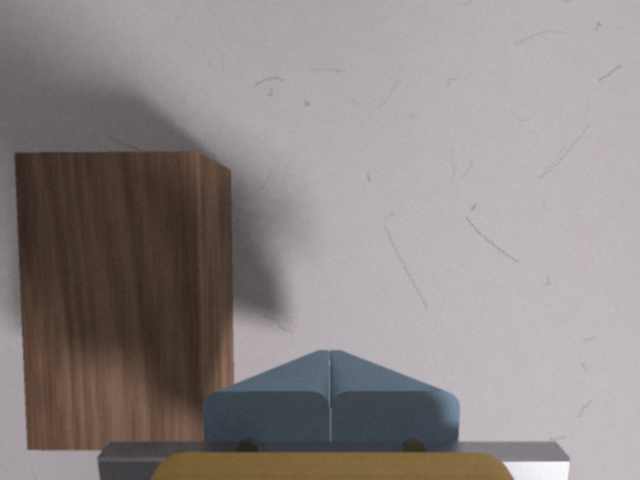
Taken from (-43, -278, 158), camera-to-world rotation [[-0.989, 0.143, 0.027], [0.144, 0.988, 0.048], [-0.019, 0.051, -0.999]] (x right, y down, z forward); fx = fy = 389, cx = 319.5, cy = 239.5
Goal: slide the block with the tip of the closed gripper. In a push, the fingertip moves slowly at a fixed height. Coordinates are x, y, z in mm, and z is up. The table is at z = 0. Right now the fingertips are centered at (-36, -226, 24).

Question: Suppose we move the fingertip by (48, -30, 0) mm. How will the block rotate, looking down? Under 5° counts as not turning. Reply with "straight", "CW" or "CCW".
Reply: straight

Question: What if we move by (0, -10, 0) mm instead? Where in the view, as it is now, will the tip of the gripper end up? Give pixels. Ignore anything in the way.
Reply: (325, 343)

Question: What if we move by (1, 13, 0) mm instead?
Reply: (331, 408)
